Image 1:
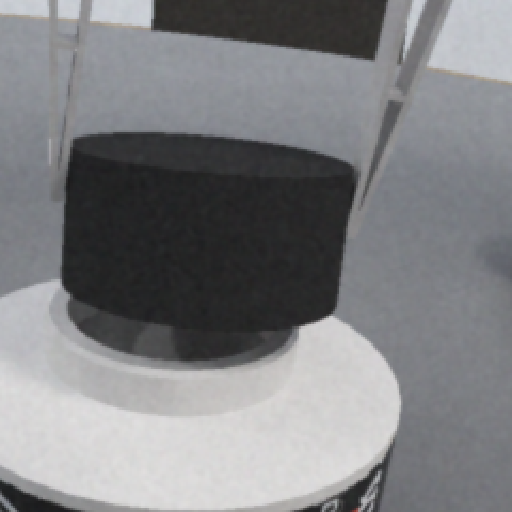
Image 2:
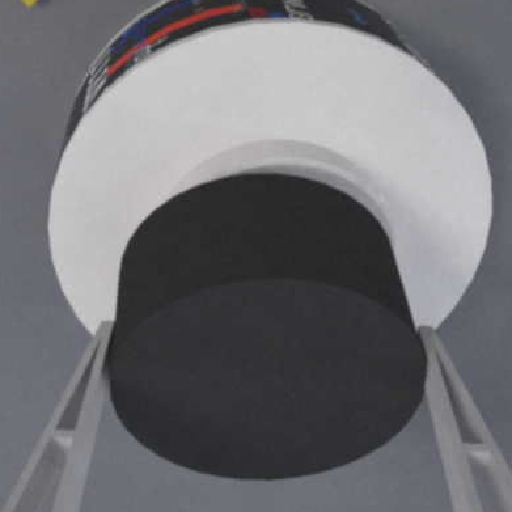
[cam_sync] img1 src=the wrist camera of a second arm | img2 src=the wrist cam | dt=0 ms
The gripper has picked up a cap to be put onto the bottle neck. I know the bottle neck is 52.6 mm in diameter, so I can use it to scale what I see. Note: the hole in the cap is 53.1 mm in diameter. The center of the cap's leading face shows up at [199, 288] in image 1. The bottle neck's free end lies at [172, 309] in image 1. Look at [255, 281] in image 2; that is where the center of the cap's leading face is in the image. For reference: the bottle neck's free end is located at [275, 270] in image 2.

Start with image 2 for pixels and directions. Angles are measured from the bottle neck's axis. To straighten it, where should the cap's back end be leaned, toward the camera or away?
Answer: It should be leaned toward the camera.
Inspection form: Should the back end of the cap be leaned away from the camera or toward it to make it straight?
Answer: The back end should be leaned 9° toward the camera.
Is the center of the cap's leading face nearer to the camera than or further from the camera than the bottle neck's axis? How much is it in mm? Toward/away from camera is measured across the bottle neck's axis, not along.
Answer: 2 mm nearer
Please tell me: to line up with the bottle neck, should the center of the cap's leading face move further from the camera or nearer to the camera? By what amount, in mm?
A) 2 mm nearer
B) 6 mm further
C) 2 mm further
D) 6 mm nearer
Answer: C
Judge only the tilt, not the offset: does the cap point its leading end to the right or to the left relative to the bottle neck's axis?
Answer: right
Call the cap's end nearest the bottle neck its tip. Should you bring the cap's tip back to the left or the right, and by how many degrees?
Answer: The left, 4°
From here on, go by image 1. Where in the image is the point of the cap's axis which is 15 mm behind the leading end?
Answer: [205, 216]
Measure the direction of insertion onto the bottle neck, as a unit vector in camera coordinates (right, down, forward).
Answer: [-0.04, 0.86, 0.51]
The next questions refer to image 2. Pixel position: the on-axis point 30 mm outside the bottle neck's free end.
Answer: [297, 364]
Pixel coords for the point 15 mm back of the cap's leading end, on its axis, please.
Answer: [260, 336]
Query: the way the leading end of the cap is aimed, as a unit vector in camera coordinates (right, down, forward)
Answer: [0.03, -0.63, 0.78]
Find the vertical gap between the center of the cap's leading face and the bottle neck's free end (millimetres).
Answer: 6
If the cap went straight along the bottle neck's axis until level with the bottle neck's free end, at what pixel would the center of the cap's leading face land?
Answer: [252, 266]
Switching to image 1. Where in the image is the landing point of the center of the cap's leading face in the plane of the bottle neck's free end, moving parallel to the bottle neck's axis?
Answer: [196, 313]
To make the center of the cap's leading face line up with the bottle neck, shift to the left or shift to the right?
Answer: left
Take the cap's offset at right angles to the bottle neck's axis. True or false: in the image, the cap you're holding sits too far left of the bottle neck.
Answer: False
